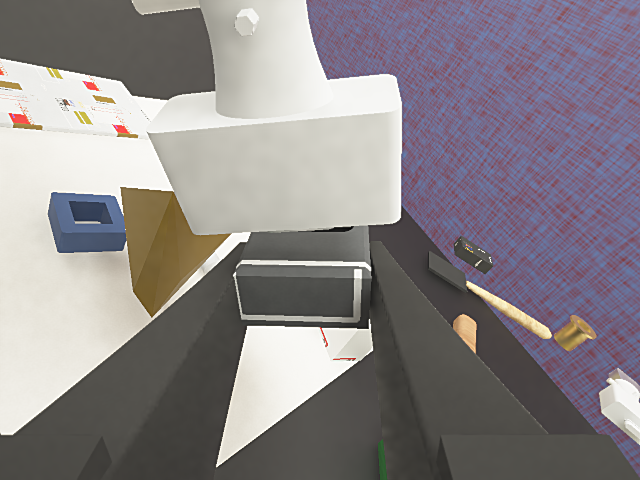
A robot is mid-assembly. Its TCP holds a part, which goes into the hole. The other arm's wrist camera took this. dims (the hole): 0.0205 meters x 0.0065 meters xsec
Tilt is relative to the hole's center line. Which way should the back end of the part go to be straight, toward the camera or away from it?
Away from the camera, by 9°.

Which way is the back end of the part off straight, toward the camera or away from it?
Toward the camera, by 9°.

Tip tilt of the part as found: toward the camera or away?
As found, the tip is tilted 9° away from the camera.

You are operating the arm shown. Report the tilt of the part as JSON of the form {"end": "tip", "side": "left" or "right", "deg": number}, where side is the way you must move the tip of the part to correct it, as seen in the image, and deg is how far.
{"end": "tip", "side": "left", "deg": 6}

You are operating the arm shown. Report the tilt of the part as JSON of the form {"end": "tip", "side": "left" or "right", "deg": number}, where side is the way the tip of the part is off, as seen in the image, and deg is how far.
{"end": "tip", "side": "right", "deg": 6}

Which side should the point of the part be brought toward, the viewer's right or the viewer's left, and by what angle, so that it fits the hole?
The viewer's left, 6°

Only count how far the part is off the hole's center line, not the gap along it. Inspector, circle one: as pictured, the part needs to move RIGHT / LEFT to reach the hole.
Right

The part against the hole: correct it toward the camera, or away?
away

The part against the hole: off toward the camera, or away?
toward the camera

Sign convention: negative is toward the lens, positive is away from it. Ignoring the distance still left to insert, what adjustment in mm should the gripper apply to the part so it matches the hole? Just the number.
13
